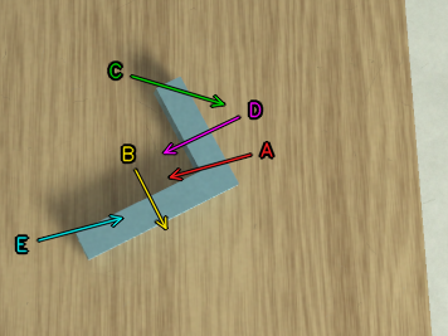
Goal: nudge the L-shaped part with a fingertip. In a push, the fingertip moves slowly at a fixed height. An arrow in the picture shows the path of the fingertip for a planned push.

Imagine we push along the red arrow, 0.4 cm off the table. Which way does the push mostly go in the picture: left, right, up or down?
left

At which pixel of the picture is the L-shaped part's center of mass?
(168, 178)

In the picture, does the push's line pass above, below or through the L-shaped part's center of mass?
Through it

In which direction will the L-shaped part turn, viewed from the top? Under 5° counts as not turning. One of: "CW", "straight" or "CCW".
straight
